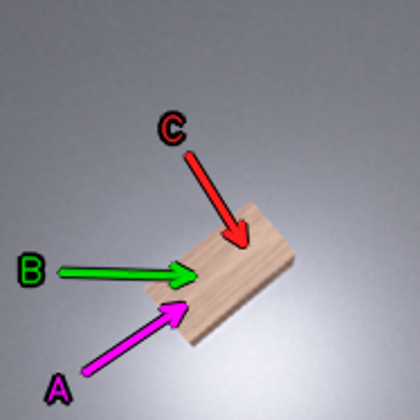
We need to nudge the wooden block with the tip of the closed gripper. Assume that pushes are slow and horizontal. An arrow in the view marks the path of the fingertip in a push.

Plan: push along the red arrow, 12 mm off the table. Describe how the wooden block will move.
It slides, and turns clockwise by about 15° (seen from above).
